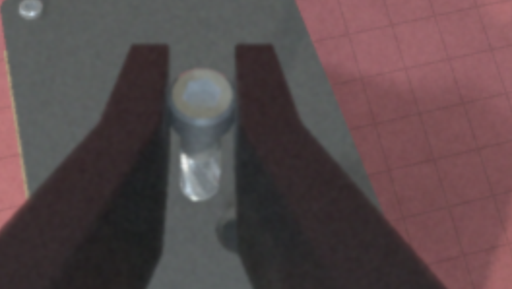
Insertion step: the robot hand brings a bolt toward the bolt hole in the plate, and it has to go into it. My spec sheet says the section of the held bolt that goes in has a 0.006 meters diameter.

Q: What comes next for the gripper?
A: Swing the bolt's rear end 7 degrees away from the camera, pivoting on its leading end. Move the bolt 0.0070 m right and 0.0037 m toward the camera. Then guide it straight in.
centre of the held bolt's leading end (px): (199, 183)
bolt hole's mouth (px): (245, 229)
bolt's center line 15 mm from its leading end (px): (201, 128)
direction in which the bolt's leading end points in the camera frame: [-0.04, 0.67, 0.74]
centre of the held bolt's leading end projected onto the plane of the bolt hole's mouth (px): (199, 209)
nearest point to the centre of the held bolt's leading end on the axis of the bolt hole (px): (246, 204)
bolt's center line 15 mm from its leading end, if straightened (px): (199, 118)
